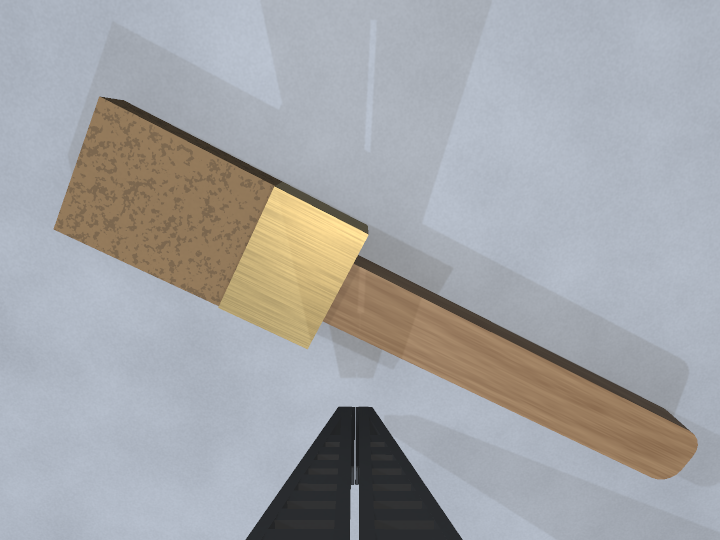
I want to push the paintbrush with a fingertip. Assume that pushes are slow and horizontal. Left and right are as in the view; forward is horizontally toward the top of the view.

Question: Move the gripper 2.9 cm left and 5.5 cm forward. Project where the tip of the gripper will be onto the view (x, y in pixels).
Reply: (245, 231)

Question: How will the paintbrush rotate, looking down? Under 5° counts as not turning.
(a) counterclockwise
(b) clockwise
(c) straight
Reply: b
